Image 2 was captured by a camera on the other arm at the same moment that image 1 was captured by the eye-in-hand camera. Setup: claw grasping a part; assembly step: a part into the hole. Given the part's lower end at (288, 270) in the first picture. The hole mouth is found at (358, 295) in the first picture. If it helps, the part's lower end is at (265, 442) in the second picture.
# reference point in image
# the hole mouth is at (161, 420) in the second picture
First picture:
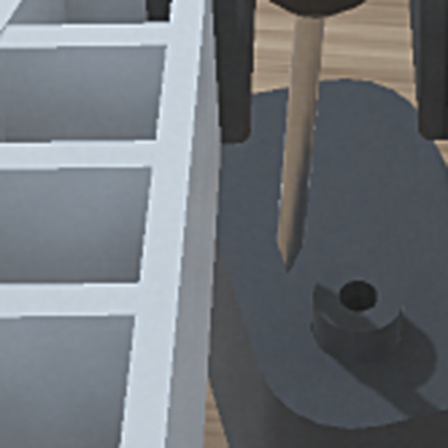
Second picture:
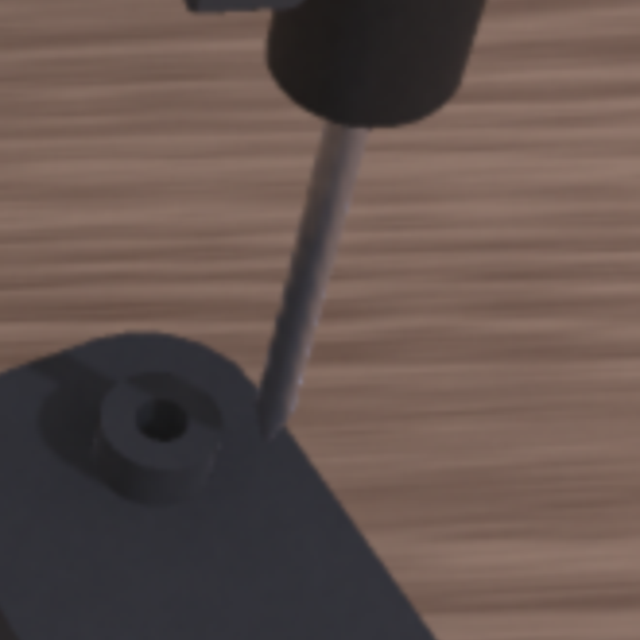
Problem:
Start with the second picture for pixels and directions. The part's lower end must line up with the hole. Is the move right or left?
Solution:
Left
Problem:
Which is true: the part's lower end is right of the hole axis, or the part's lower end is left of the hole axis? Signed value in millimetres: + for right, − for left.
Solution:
7
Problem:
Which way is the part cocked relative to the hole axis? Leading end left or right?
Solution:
Right
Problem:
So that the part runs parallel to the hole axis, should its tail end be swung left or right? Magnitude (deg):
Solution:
Right, 3 degrees
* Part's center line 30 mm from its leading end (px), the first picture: (308, 33)
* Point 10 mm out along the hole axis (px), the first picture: (361, 221)
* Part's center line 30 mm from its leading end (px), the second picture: (342, 140)
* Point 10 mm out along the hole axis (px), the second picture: (185, 329)
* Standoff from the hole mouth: 0 mm
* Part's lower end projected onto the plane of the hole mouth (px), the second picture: (265, 443)
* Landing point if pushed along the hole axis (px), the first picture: (288, 271)
